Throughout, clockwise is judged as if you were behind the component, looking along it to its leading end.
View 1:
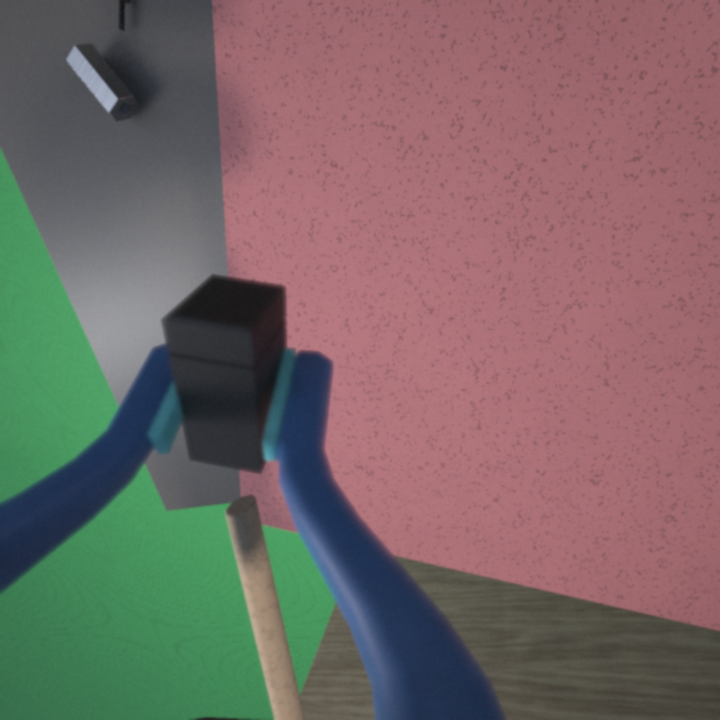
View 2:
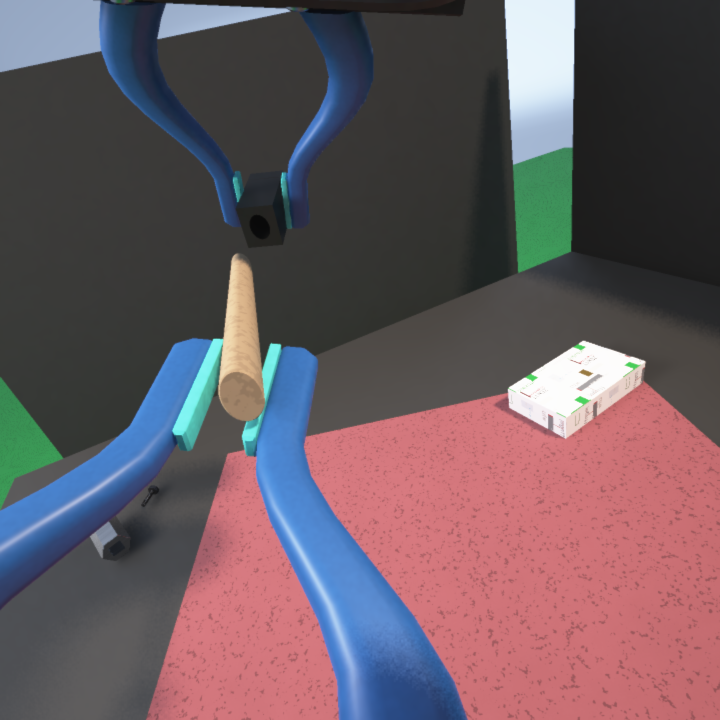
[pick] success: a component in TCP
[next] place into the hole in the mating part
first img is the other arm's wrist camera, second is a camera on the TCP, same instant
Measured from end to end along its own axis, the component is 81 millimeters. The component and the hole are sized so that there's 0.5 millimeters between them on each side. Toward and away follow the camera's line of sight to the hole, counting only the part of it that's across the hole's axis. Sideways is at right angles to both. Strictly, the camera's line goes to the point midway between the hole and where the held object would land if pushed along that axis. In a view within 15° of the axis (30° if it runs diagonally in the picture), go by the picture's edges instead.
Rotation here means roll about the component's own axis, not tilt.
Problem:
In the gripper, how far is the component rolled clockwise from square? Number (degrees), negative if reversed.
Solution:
-20

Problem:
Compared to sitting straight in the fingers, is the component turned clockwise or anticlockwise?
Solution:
Anticlockwise
